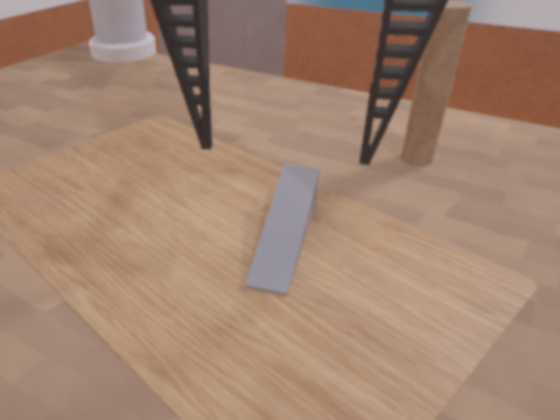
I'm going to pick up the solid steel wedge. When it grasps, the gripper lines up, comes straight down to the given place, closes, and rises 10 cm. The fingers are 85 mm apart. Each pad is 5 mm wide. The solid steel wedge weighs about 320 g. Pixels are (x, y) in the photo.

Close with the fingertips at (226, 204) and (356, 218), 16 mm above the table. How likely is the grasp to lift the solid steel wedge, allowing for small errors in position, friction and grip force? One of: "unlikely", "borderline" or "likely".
likely
